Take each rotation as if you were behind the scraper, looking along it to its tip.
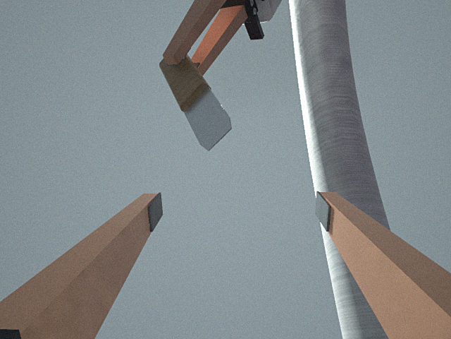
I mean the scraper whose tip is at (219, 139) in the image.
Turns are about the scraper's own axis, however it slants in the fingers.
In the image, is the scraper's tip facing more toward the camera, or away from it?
toward

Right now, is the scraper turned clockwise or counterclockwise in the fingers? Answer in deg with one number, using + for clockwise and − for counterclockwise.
16
